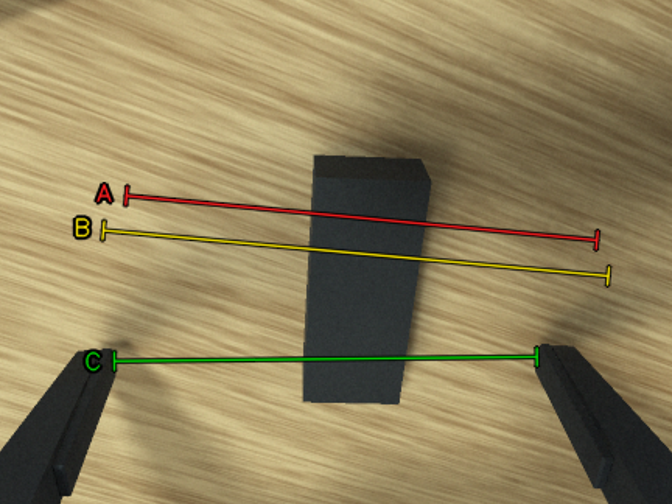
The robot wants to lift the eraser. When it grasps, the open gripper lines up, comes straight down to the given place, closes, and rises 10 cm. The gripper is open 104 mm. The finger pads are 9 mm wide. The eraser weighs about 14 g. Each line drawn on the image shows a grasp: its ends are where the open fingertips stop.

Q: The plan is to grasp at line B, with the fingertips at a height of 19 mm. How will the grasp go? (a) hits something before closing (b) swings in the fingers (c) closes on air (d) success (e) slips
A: c
